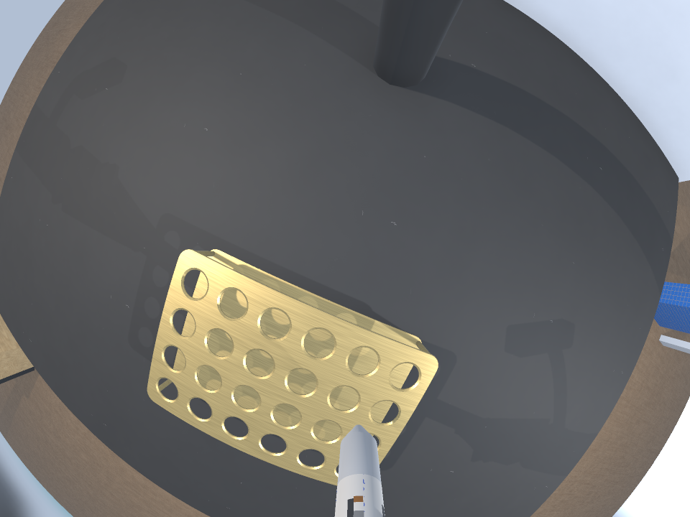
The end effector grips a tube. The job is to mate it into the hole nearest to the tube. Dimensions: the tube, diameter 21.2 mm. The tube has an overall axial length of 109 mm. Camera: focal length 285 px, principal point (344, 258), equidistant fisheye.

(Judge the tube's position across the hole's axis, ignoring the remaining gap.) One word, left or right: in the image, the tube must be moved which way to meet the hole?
left

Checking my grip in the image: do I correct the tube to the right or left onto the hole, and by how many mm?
Left, 9.1 mm

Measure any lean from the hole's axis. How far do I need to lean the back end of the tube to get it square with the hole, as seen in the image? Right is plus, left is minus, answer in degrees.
2.0°
